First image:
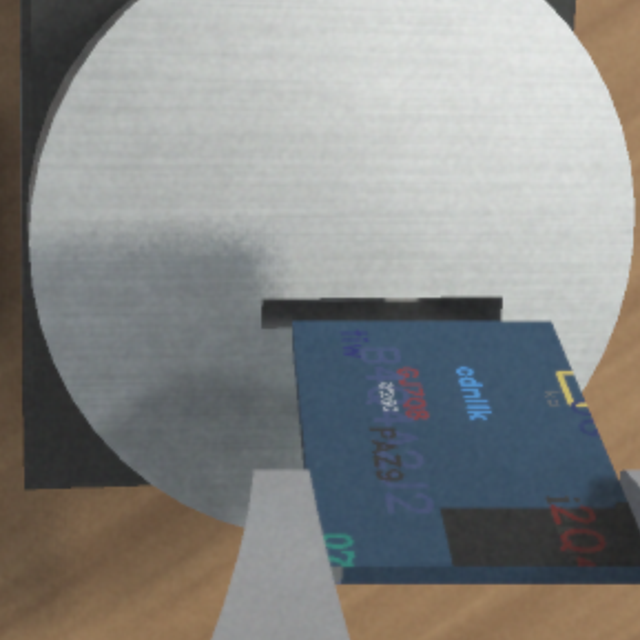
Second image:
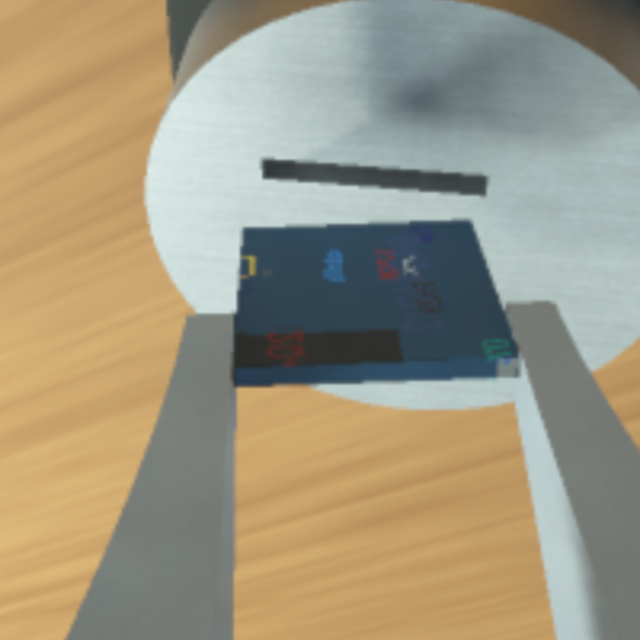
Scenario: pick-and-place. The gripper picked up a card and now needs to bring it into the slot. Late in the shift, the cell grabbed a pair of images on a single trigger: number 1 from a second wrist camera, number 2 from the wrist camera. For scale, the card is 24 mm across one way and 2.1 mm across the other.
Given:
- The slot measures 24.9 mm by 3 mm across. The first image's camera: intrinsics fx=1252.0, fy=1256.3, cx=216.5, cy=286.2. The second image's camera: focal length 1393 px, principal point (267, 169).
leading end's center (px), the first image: (420, 330)
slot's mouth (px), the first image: (383, 312)
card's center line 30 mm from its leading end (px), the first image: (478, 556)
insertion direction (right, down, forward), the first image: [-0.16, -0.18, 0.97]
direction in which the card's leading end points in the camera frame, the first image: [0.00, -0.52, 0.86]
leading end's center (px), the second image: (356, 232)
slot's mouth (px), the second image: (373, 177)
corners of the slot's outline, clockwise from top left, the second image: (261, 158), (488, 175), (486, 196), (261, 178)
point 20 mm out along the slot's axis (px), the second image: (354, 305)
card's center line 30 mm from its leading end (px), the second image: (374, 361)
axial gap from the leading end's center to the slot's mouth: 9.0 mm
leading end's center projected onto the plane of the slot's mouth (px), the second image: (364, 177)
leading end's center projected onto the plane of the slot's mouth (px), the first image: (392, 310)

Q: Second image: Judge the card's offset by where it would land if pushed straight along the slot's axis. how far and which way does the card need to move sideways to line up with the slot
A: 0.9 mm right

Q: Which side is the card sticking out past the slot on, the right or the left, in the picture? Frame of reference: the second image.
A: left

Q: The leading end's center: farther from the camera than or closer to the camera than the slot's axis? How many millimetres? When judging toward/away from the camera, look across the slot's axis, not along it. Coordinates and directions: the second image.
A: farther, 0.3 mm

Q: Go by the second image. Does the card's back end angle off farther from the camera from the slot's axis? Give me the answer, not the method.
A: no

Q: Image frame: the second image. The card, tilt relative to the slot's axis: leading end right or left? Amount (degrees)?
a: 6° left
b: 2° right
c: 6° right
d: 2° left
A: a

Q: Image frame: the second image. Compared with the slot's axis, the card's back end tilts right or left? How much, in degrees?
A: right, 6°

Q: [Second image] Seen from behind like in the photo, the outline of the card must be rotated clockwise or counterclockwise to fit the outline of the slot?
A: clockwise
